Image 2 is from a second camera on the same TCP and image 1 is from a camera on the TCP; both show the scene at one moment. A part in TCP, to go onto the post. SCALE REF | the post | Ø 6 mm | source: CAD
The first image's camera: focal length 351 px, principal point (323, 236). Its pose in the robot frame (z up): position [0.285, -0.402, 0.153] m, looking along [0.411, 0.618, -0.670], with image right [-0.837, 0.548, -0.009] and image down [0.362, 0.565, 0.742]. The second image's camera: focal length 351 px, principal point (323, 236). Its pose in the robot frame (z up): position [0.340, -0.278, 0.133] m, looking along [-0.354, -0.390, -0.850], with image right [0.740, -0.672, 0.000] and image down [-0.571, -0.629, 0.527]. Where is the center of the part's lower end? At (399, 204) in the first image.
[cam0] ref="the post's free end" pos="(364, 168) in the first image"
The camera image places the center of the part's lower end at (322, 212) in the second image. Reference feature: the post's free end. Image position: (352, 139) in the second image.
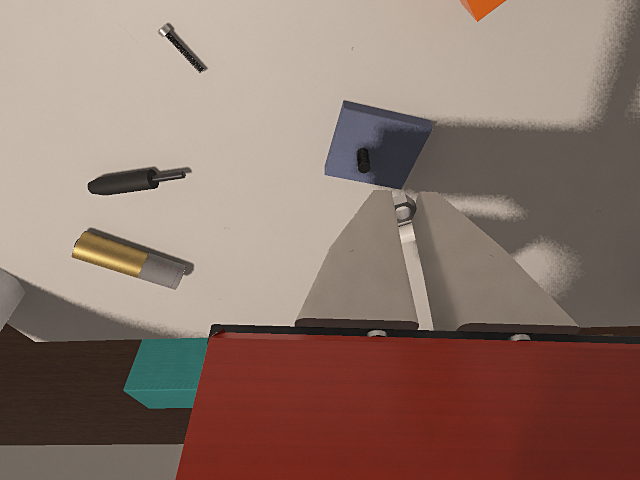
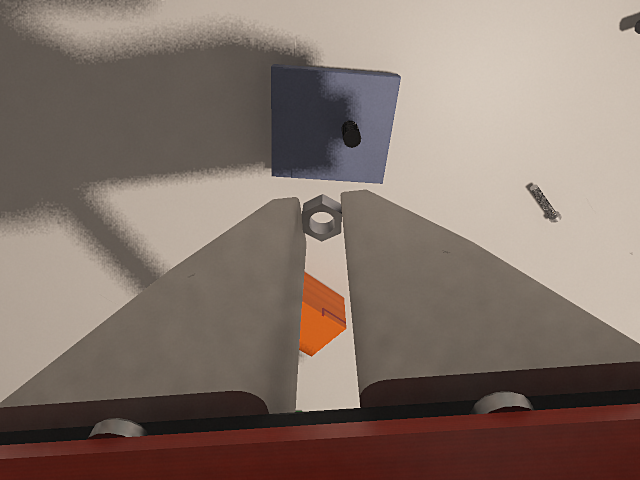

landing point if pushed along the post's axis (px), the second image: (322, 166)

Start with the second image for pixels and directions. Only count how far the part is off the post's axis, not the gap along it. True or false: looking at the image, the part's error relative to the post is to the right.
False
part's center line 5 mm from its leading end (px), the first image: (402, 212)
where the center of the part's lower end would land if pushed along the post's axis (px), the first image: (389, 154)
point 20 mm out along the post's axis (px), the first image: (367, 197)

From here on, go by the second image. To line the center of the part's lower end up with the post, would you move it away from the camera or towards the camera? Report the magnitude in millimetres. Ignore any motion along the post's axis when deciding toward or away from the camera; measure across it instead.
towards, 8.1 mm

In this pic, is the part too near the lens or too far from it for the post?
Too far
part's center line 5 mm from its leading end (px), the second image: (321, 223)
